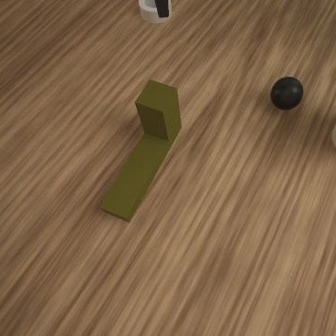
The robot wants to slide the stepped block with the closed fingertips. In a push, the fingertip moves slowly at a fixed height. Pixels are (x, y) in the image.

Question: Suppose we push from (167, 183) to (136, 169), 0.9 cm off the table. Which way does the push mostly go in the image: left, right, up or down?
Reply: left

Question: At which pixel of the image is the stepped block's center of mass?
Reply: (151, 140)

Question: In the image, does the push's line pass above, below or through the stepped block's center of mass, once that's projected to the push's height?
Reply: Below it

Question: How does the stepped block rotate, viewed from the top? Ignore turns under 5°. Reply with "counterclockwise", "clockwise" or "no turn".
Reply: clockwise
